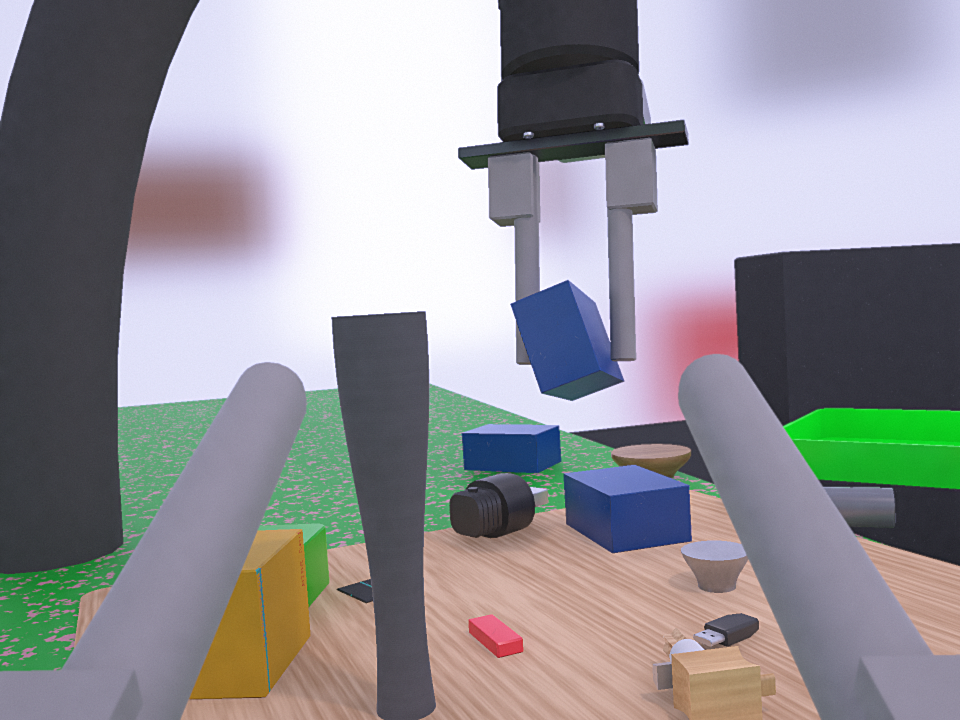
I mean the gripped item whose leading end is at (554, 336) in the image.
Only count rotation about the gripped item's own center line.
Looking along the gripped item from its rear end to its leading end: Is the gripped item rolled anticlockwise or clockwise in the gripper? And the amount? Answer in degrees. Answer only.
Clockwise, 19°
